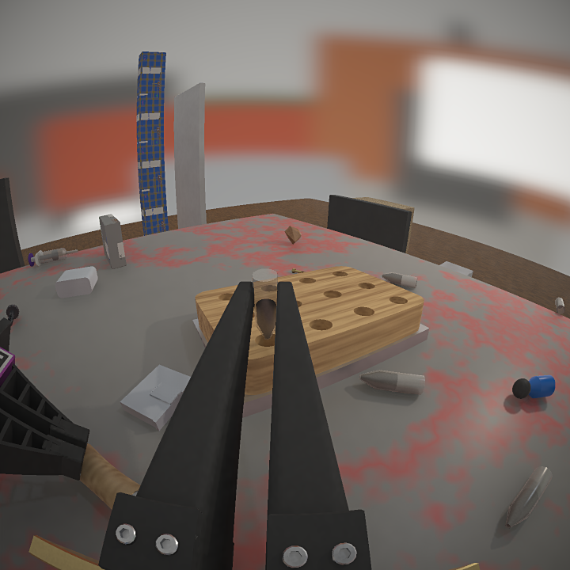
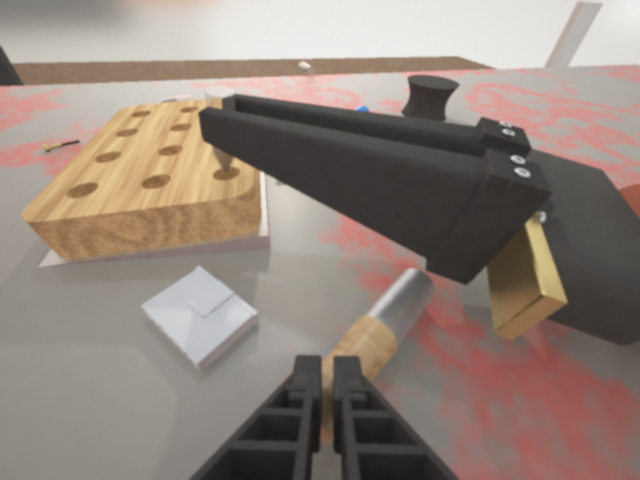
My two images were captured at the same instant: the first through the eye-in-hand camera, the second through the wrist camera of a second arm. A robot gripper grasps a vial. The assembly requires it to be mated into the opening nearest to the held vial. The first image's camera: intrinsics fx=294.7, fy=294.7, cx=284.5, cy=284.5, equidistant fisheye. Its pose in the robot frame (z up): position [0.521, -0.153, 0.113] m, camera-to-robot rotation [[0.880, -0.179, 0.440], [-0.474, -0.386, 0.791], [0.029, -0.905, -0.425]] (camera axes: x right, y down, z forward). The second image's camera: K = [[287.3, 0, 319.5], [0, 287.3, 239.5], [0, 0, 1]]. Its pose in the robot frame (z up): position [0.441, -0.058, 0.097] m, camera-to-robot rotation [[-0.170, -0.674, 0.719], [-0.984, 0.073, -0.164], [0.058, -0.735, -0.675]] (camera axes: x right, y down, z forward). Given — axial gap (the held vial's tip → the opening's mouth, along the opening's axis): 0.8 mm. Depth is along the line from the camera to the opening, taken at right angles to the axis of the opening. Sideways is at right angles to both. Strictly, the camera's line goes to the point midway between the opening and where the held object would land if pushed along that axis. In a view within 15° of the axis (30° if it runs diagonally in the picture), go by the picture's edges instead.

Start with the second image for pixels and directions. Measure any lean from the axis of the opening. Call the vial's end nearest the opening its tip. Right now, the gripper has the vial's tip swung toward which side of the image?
Left
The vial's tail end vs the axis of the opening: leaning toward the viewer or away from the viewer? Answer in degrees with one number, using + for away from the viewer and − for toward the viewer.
-6.9
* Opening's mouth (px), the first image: (267, 339)
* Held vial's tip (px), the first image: (267, 338)
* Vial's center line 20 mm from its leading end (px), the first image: (266, 308)
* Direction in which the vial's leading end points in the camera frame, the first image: [0.00, 0.84, 0.53]
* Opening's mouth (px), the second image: (226, 173)
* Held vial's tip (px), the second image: (225, 171)
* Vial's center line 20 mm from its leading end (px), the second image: (222, 134)
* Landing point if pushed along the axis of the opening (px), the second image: (226, 173)
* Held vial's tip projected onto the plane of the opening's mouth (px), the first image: (267, 339)
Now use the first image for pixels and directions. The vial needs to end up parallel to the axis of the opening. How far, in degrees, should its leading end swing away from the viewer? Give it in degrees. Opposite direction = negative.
-11.9
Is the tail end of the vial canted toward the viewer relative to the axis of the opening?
Yes
